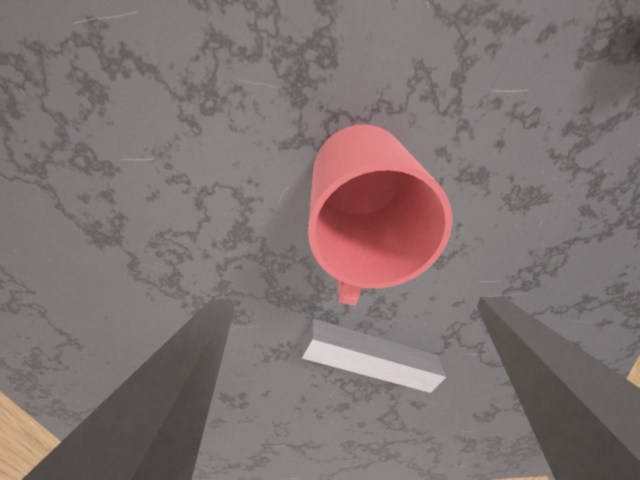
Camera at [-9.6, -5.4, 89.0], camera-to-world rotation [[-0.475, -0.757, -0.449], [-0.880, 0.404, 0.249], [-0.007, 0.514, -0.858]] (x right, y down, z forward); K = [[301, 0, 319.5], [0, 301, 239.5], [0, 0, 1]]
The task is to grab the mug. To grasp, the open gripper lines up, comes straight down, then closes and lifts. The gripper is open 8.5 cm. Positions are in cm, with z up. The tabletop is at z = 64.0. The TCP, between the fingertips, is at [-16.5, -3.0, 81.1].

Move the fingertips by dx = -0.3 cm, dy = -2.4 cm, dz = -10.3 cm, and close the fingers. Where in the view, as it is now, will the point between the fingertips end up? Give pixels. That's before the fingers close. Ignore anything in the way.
[376, 177]

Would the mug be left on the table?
No

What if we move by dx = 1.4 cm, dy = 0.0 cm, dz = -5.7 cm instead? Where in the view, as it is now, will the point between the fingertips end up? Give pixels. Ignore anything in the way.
[331, 202]

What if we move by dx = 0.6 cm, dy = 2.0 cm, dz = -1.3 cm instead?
[297, 288]

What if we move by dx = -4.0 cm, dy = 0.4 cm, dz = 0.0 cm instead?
[386, 370]

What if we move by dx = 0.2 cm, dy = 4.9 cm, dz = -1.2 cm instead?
[244, 320]
